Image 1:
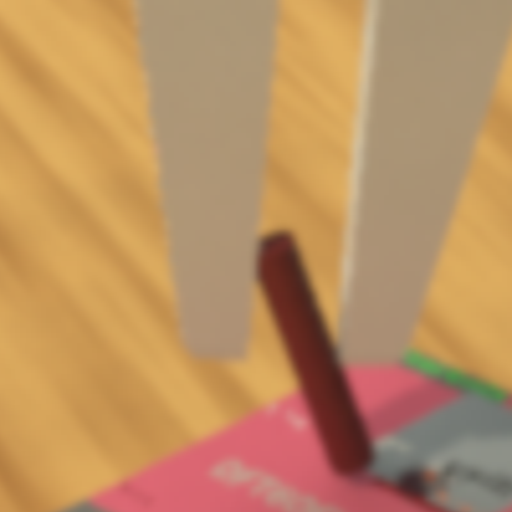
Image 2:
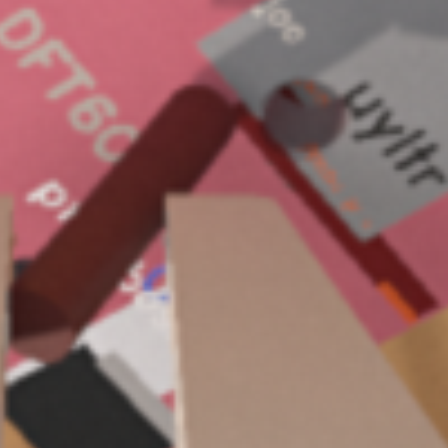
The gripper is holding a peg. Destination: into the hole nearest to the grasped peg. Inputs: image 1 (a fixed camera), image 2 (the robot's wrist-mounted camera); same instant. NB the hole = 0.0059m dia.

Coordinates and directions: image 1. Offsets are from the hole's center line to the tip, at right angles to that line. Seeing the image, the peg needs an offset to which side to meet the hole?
The right
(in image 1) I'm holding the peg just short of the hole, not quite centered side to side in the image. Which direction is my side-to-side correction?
Rightward.
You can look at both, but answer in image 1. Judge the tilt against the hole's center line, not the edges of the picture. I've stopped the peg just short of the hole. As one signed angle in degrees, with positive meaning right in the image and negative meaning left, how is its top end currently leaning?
-16°
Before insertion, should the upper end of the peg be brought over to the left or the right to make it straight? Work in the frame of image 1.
right
